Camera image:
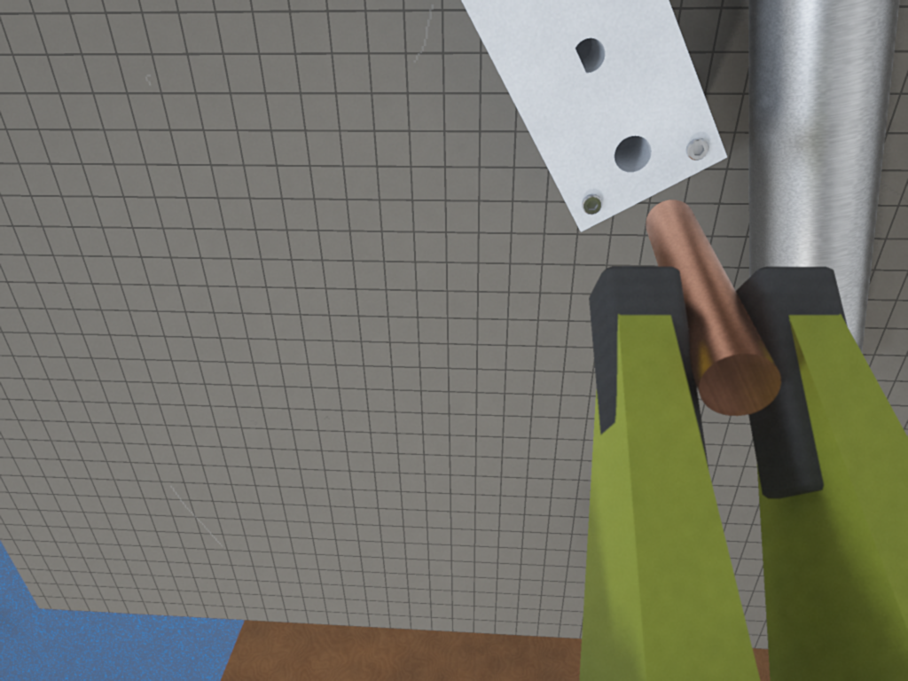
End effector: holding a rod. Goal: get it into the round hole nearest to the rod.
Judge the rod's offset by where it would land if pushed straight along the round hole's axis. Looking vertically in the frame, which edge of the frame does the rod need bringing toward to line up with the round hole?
The top edge
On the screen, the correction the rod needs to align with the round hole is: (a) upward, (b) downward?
(a) upward
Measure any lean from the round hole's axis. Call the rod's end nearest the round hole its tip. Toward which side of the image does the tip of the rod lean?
Right
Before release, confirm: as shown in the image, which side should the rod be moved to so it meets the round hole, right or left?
Right
